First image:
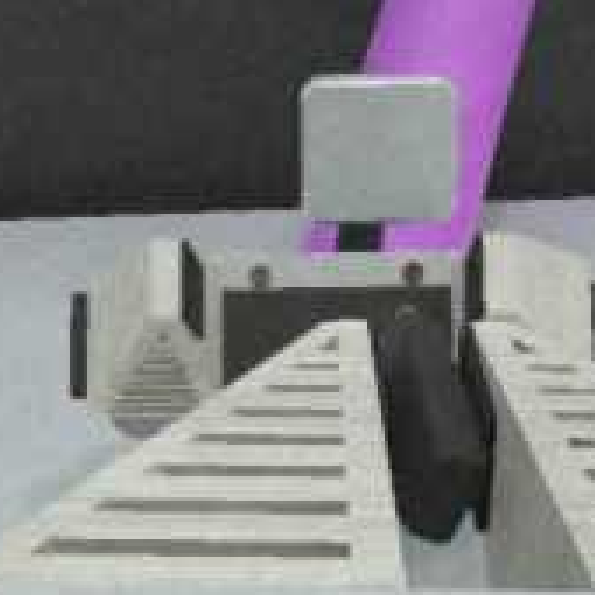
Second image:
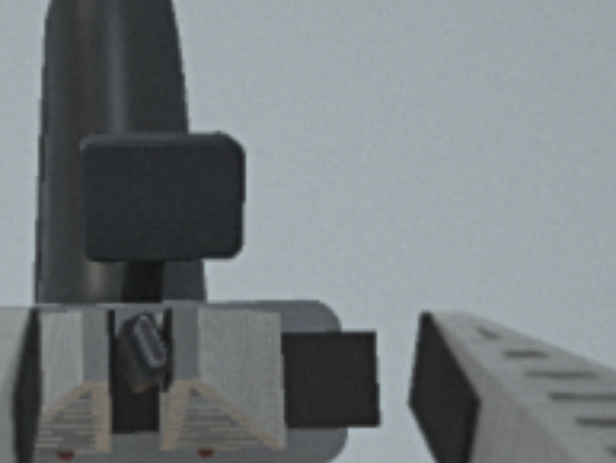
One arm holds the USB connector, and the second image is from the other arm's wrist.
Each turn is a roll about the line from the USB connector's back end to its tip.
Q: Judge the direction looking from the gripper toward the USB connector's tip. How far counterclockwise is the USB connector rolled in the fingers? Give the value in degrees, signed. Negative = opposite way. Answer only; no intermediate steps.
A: -23

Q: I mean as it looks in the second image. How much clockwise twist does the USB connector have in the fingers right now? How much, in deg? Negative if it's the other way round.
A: -23
